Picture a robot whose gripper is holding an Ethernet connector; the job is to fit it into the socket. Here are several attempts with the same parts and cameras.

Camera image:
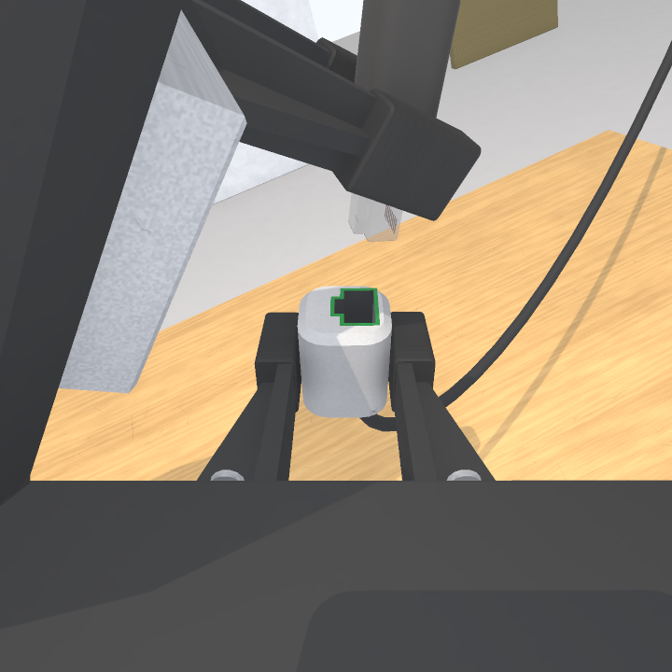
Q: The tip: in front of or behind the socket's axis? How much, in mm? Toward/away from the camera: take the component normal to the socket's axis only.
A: Behind, 5.8 mm
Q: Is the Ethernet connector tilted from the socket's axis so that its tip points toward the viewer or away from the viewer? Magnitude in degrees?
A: 0°
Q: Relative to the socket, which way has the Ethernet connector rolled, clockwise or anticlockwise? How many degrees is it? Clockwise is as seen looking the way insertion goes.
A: Anticlockwise, 14°
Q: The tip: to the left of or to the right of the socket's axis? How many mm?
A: Right, 3.1 mm
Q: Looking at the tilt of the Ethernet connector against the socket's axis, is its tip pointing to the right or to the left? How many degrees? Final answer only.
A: Left, 6°
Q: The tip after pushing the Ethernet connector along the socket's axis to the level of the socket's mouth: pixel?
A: (372, 291)
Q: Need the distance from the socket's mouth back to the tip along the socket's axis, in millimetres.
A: 17.6 mm

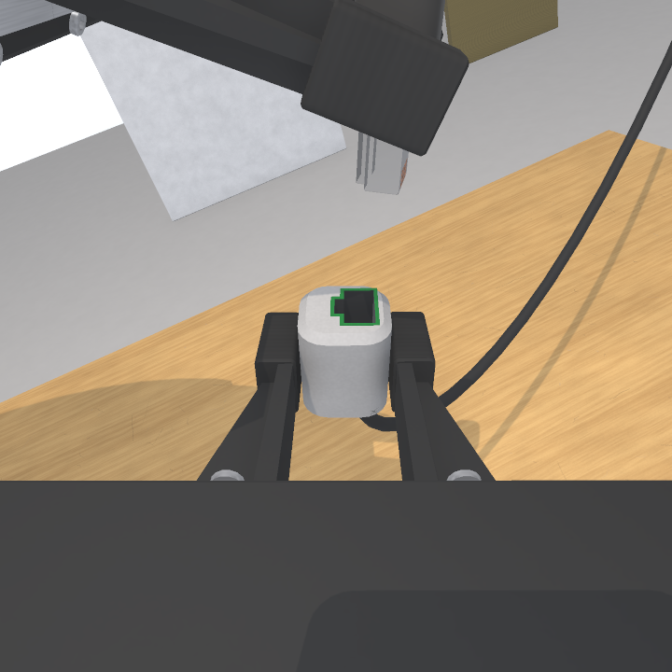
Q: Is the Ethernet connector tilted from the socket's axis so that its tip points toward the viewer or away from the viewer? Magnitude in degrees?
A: Toward, 5°
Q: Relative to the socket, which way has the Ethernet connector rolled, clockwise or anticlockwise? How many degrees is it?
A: Clockwise, 13°
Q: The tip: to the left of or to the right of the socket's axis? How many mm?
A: Right, 4.8 mm
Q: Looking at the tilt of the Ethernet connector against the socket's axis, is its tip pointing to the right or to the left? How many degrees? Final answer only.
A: Left, 2°
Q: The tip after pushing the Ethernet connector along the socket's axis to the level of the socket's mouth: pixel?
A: (379, 306)
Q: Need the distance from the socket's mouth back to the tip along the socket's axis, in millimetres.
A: 30.9 mm

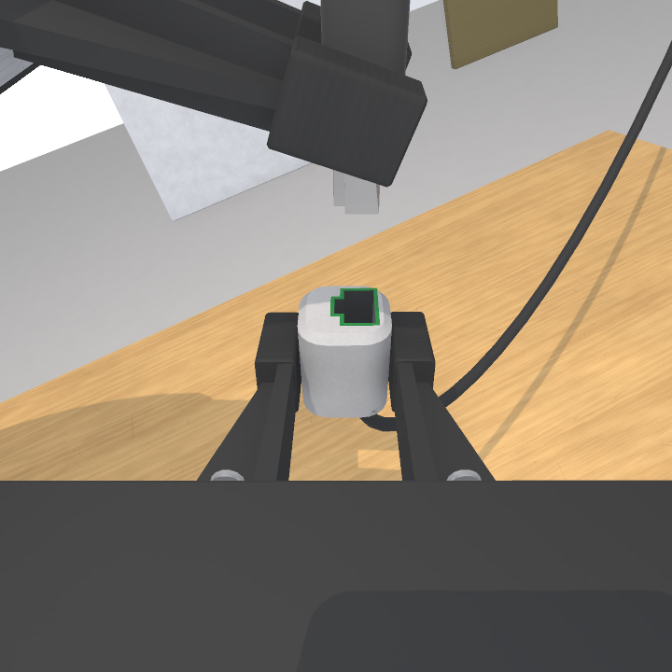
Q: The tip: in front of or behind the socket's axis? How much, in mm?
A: 0.0 mm
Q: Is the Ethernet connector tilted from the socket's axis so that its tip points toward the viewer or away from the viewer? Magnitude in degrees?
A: 0°
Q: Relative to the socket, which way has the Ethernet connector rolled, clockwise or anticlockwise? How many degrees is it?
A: 0°
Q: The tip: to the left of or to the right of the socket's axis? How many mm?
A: 0.0 mm
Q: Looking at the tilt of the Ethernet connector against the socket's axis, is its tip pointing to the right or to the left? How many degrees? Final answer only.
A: 0°
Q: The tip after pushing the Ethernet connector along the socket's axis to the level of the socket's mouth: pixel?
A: (359, 306)
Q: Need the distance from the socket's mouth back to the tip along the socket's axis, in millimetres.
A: 27.1 mm

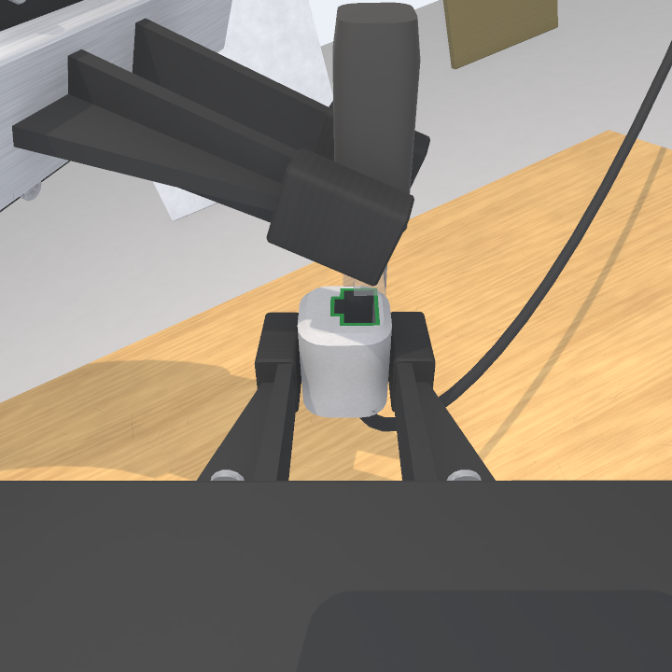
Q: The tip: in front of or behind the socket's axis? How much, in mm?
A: In front, 4.0 mm
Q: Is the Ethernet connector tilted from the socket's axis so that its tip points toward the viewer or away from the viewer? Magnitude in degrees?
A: 0°
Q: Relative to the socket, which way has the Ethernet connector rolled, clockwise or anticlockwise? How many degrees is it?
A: Anticlockwise, 1°
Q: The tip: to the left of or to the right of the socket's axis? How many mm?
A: Right, 1.9 mm
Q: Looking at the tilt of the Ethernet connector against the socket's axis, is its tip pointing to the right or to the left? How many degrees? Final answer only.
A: 0°
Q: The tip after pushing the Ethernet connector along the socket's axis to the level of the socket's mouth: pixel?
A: (367, 317)
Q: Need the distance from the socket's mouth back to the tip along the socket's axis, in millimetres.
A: 10.4 mm

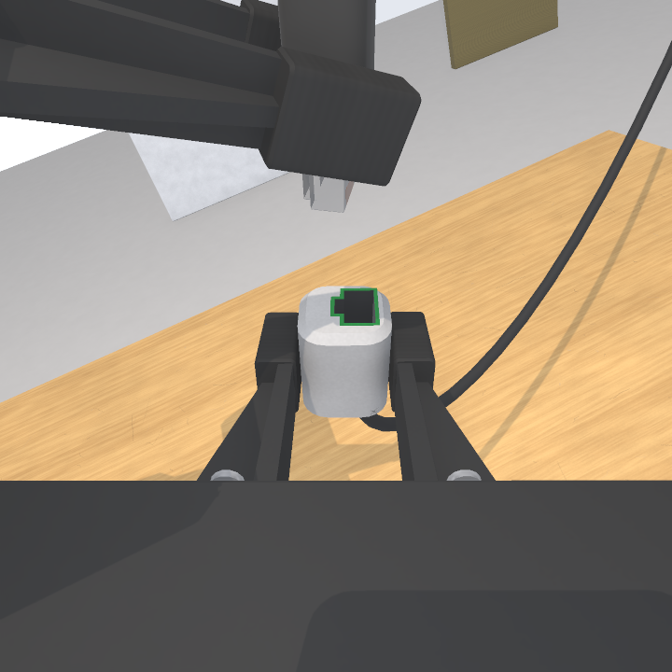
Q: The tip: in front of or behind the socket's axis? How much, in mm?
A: Behind, 0.1 mm
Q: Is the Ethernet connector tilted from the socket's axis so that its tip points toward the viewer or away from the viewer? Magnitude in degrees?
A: Away, 4°
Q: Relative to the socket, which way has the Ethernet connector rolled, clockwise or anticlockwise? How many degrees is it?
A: Clockwise, 11°
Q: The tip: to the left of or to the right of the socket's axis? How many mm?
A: Left, 5.5 mm
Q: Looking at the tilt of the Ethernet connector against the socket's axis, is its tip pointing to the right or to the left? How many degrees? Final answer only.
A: 0°
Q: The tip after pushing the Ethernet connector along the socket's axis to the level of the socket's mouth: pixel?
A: (335, 306)
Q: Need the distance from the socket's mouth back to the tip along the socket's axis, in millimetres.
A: 28.1 mm

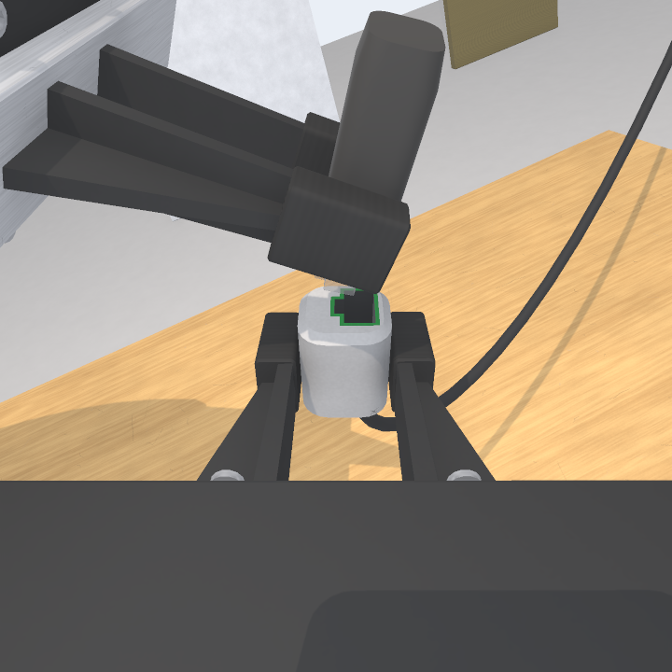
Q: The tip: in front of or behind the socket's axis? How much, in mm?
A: In front, 1.5 mm
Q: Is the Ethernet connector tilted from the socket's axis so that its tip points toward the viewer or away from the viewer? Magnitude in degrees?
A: Away, 5°
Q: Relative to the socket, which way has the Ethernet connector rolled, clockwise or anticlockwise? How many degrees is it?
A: Clockwise, 2°
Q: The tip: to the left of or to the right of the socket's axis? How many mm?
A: Left, 4.4 mm
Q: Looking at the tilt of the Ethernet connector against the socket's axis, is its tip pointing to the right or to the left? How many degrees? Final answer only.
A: Left, 12°
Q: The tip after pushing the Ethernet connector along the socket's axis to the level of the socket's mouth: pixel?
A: (340, 310)
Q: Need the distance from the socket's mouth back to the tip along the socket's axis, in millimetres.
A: 9.6 mm

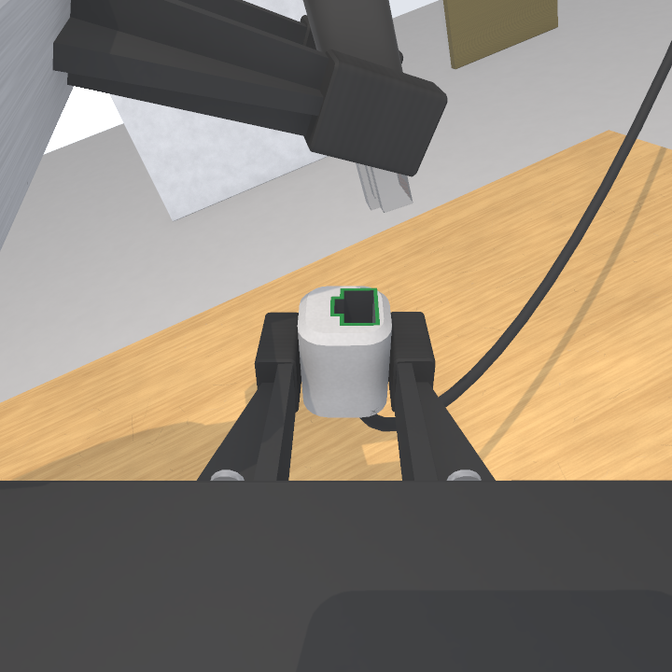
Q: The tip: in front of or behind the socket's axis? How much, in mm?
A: Behind, 11.6 mm
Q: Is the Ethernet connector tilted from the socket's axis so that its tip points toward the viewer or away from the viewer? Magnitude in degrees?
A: Toward, 2°
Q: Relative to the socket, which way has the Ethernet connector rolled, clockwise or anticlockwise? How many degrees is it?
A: Anticlockwise, 11°
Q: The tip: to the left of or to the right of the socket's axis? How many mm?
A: Right, 6.5 mm
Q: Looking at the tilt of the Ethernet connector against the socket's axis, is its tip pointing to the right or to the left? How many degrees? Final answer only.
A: Right, 15°
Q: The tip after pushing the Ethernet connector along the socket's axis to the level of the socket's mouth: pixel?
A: (387, 278)
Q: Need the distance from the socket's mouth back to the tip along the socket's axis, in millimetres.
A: 21.6 mm

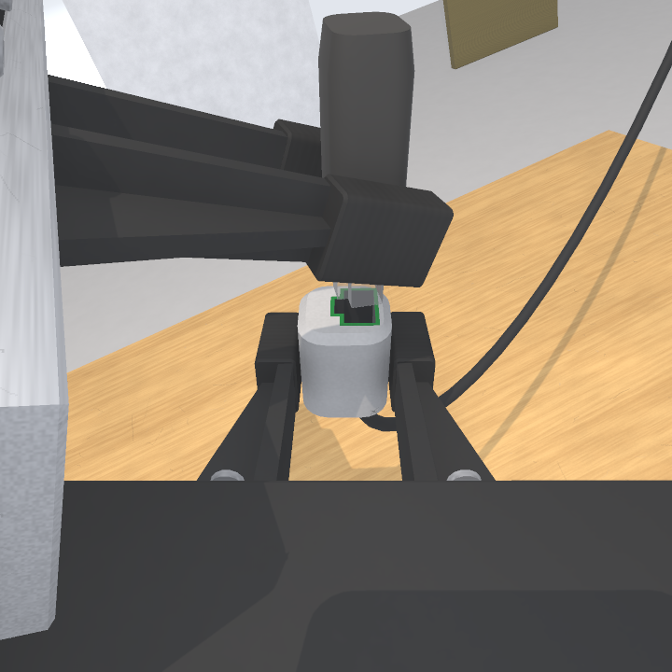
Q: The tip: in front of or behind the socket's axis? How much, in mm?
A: In front, 6.5 mm
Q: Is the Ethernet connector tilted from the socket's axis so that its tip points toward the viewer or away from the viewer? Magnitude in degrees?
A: 0°
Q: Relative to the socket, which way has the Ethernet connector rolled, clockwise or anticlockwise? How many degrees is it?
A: Anticlockwise, 12°
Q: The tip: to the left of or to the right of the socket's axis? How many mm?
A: Right, 0.3 mm
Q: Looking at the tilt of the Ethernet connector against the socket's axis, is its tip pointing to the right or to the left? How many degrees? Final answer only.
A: 0°
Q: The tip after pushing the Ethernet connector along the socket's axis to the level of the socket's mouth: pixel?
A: (360, 324)
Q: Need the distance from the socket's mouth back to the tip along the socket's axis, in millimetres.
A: 9.5 mm
